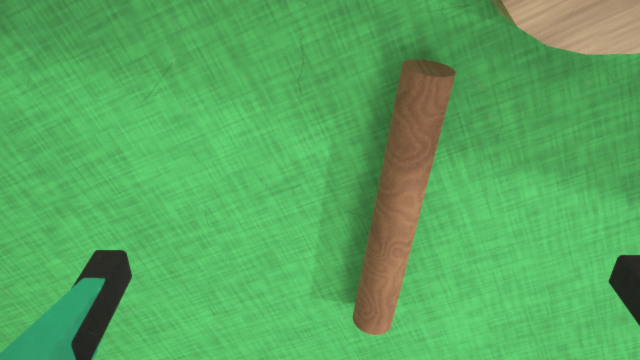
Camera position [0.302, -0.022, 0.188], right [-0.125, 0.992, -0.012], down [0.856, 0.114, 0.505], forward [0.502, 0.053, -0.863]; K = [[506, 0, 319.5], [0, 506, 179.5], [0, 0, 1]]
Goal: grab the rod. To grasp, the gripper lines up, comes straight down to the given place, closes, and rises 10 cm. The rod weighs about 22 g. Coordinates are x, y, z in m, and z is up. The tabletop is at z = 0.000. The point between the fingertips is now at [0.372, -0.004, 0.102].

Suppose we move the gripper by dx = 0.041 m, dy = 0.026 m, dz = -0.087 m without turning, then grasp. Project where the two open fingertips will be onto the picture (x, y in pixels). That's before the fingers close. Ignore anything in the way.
[273, 209] and [528, 211]

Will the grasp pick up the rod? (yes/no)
no

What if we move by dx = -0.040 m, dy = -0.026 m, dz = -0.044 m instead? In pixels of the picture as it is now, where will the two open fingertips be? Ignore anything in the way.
[72, 16] and [489, 18]

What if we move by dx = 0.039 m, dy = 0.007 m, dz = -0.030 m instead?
[195, 300] and [533, 304]
